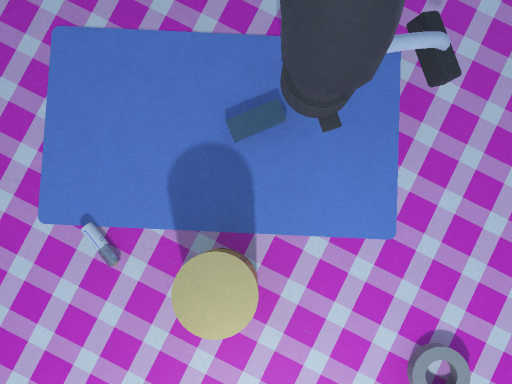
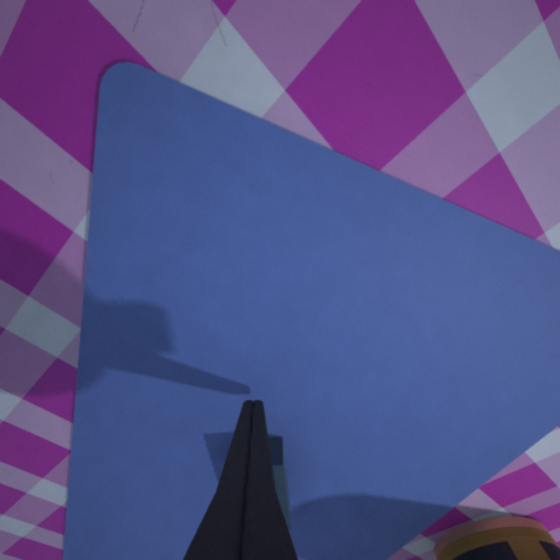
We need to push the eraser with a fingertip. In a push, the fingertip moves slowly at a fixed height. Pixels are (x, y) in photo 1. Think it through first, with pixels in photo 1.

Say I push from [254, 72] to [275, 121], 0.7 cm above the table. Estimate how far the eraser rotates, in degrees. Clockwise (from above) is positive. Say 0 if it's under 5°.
Center of mass: [256, 120]
Looking along the push, its line passes 1.8 cm left of the center of mass.
Pushing on the left turns it clockwise.
Answer: 37
